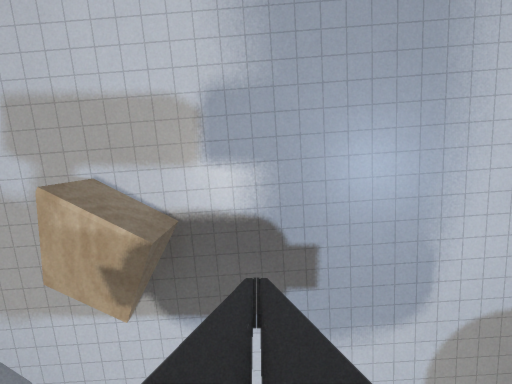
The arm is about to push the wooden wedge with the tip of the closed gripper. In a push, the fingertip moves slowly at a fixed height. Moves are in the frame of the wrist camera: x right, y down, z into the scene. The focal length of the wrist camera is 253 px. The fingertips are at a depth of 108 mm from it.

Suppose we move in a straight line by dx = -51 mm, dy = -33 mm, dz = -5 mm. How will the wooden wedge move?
It slides, and turns counterclockwise by about 35° (seen from above).

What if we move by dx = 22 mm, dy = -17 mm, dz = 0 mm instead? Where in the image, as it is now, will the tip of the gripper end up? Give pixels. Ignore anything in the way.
[307, 242]

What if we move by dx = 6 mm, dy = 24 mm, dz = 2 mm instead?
[271, 335]

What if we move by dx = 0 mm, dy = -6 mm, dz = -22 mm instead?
[256, 289]
